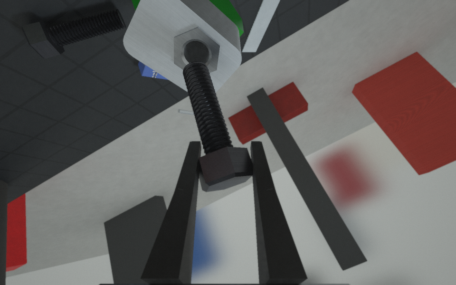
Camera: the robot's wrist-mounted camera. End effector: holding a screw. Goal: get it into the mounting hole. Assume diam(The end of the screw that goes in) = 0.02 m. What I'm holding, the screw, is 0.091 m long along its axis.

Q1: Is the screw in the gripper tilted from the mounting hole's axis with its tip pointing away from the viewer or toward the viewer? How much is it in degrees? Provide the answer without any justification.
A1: toward, 17.3°

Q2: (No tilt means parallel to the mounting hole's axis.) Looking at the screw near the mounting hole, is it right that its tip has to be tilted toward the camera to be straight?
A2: No

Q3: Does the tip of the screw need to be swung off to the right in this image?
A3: Yes.

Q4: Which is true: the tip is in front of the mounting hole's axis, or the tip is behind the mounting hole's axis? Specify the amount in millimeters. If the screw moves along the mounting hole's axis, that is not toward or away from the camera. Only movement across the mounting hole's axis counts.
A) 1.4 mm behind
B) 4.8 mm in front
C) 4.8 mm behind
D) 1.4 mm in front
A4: C

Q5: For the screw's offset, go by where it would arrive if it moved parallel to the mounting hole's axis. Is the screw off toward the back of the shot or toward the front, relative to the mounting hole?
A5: Toward the back

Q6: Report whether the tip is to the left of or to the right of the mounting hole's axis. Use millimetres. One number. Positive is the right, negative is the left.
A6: +1.7

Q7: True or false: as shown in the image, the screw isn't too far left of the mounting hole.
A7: True

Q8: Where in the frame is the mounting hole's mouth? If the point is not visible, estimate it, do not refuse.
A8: [196, 55]

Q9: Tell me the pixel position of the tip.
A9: [195, 70]

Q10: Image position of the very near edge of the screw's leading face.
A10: [198, 61]

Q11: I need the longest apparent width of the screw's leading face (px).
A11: 24 px

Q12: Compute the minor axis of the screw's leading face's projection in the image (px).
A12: 16 px

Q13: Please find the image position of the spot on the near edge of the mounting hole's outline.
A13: [199, 42]

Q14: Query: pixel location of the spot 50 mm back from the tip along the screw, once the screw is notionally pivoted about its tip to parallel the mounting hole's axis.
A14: [186, 109]
